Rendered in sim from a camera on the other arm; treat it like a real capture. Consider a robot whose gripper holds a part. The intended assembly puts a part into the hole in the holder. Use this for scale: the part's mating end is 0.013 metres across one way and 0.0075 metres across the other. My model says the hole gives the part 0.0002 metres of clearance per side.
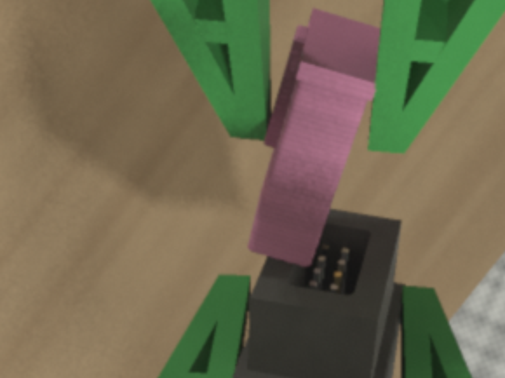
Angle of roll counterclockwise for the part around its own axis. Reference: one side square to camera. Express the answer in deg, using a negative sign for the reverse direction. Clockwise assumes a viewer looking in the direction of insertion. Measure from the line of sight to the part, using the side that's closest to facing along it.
4
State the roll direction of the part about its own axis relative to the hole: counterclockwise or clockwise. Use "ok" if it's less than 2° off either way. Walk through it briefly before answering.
Across its tip, its midline runs from [253, 220] to [314, 237]
Matched to the hole, that would run from [254, 218] to [313, 239]
So it's rolled about 7° counterclockwise
=> Counterclockwise
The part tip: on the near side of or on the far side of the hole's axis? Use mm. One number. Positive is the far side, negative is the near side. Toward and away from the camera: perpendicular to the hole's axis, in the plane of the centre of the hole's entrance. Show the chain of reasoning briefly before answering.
Tip at [283, 228], hole at [330, 256]
Gap along the axis ≈ 2.5 mm
Pushed straight in, it lands at [283, 245]
Its miss has a component of 7.5 px to the far side
Scale that way ≈ 4.95 px/mm
Offset = 7.5 / 4.95 = 1.5 mm
=> 1.5
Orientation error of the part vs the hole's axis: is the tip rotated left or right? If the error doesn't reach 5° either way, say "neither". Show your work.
Tip at [283, 228]
20 mm back along its center line: [330, 84]
If it were straight, that would be at [291, 78]
The difference has a component of 39.2 px right
At about 9.21 px/mm, that's 39.2 / 9.21 = 4.3 mm
Its tail end leans asin(4.3 / 20) = 12° that way, so its tip points left
=> Left
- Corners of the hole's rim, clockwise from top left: [310, 220], [372, 230], [353, 296], [285, 284]
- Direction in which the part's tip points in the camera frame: [-0.29, 0.80, 0.52]
